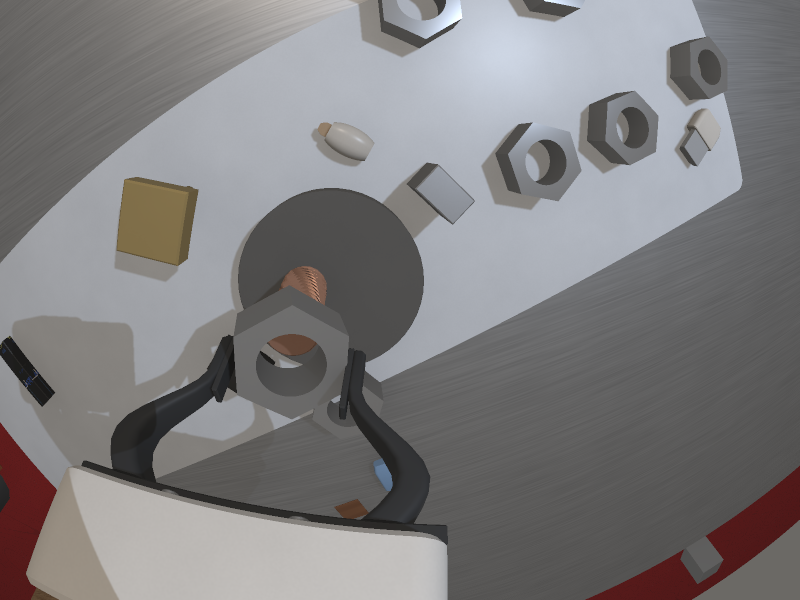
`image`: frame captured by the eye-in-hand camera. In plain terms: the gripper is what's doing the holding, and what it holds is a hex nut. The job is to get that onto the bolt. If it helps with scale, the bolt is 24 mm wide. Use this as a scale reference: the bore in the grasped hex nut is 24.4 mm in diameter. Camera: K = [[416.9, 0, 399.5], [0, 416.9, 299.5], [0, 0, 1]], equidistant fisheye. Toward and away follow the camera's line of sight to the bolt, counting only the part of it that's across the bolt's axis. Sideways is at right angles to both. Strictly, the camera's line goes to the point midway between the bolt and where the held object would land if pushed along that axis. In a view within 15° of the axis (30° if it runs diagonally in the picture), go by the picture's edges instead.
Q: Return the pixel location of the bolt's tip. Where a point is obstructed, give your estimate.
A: x=291, y=331
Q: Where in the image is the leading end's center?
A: x=288, y=340
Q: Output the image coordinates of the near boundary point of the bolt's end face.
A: x=298, y=307
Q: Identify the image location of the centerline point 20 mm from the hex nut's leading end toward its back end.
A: x=291, y=366
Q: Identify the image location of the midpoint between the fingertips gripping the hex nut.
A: x=293, y=348
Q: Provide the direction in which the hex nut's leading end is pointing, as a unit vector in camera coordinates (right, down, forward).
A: [-0.29, -0.35, 0.89]
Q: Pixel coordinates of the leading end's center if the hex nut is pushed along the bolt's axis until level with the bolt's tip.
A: x=291, y=331
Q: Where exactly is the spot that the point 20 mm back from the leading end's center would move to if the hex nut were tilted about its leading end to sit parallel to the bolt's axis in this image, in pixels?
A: x=280, y=366
